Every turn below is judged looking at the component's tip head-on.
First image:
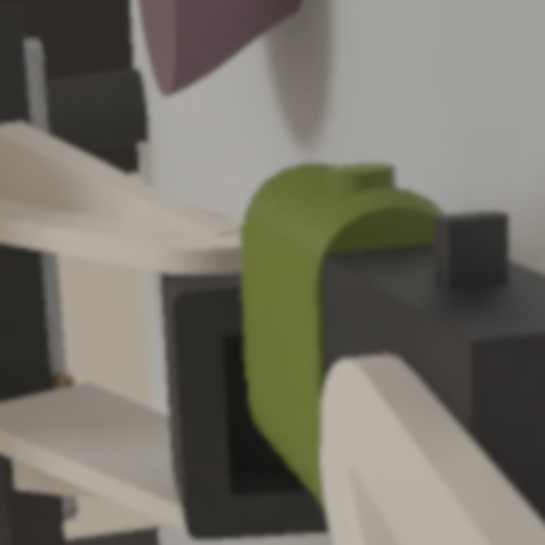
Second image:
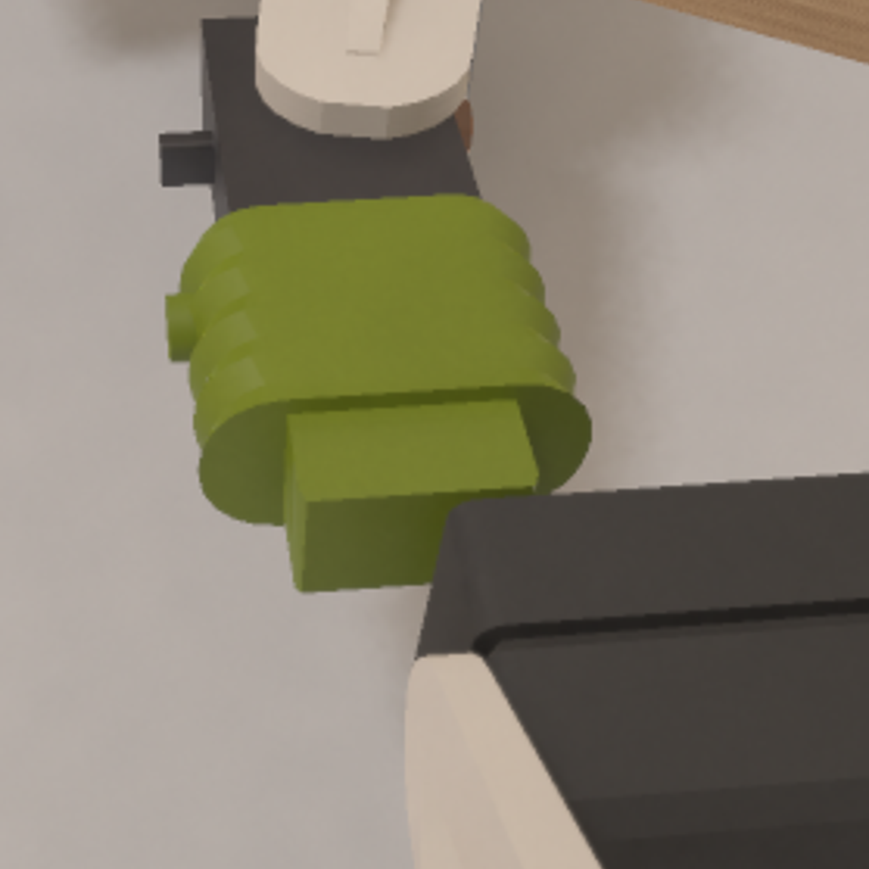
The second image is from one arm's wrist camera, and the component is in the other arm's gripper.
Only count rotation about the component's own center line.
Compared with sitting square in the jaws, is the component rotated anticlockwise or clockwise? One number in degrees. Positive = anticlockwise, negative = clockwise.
1
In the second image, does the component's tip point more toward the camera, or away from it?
Toward
